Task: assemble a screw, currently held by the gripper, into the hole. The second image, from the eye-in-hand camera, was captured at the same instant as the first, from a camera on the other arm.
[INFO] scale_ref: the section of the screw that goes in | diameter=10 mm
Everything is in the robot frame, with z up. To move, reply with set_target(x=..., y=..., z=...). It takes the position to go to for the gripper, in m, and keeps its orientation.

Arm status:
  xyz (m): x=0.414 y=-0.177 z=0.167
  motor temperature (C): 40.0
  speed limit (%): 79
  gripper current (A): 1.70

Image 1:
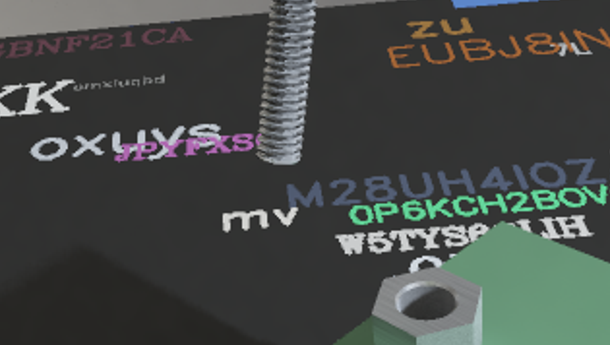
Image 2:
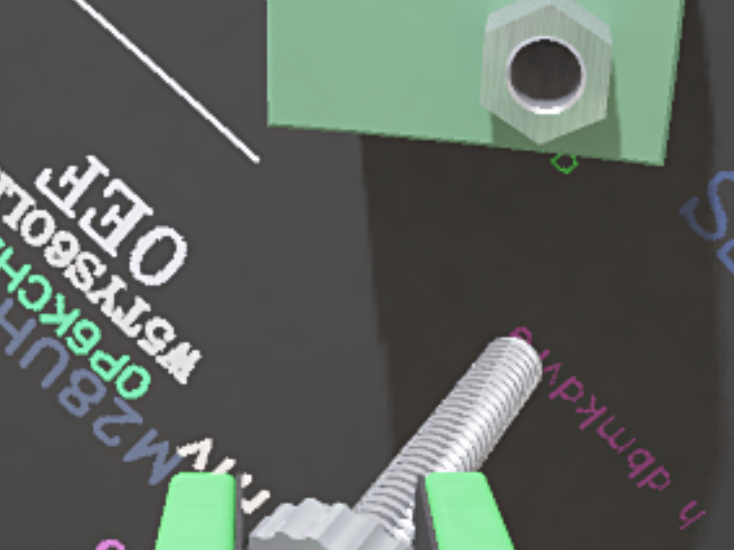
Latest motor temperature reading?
40.0 C

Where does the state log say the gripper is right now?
x=0.414 y=-0.177 z=0.167

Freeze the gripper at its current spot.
set_target(x=0.414, y=-0.177, z=0.167)
